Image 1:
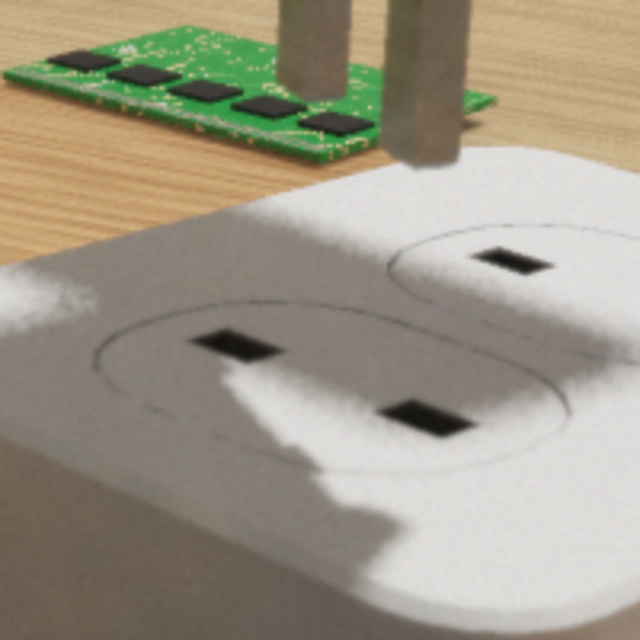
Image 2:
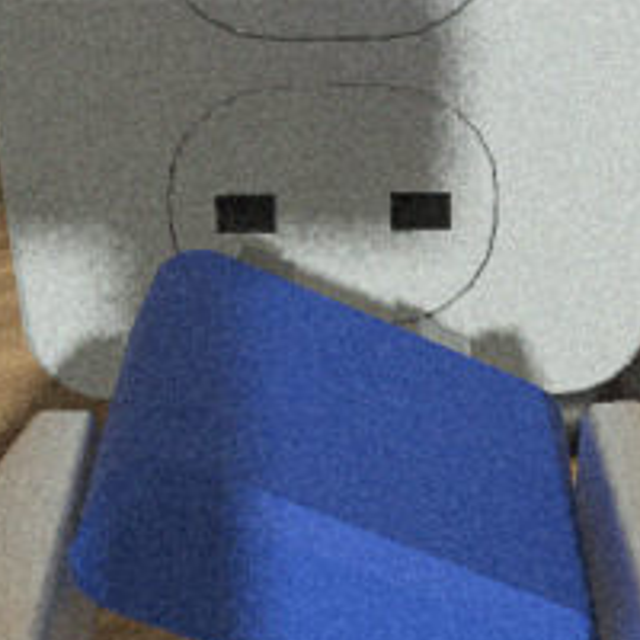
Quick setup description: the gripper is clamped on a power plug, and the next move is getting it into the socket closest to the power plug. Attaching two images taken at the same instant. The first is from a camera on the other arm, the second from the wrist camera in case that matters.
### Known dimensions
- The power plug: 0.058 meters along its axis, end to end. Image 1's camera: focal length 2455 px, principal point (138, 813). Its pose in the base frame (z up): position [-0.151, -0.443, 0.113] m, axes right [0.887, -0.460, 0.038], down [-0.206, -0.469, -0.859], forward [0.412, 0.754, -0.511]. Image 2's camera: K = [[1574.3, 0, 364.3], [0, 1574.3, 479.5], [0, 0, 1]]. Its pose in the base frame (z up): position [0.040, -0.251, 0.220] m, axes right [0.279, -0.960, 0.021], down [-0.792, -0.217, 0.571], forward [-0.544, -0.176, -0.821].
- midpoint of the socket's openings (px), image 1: (328, 381)
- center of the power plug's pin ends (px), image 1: (361, 126)
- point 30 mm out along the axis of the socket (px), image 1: (357, 23)
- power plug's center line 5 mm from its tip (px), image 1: (365, 62)
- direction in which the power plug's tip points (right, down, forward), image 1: [-0.02, 0.87, 0.49]
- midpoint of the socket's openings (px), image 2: (333, 212)
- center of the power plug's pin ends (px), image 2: (351, 302)
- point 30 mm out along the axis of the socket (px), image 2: (334, 330)
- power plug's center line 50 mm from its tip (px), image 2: (342, 573)
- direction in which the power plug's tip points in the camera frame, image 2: [0.01, -0.57, 0.82]
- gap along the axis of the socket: 22.4 mm
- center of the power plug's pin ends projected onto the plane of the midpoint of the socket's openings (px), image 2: (348, 218)
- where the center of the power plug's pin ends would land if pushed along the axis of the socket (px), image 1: (339, 389)
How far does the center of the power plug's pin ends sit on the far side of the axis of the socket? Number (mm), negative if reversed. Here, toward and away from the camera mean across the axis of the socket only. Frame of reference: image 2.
+0.8
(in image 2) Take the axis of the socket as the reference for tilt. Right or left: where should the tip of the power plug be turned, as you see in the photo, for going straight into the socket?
left
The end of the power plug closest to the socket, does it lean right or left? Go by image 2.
It leans right.
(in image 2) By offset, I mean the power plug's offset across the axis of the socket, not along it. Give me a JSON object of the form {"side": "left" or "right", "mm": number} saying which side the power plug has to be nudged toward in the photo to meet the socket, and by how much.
{"side": "left", "mm": 1.9}
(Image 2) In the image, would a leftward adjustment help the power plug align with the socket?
Yes
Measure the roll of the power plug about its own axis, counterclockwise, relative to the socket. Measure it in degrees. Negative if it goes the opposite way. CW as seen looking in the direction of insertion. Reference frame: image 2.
-25
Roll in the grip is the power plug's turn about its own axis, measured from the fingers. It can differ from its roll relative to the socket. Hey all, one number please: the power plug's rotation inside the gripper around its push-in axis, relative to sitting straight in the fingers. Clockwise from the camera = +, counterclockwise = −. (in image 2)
25°
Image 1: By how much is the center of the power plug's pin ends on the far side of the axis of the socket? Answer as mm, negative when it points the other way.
-1.9
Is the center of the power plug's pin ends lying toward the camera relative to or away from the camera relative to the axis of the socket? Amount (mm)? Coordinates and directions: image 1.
toward, 1.9 mm
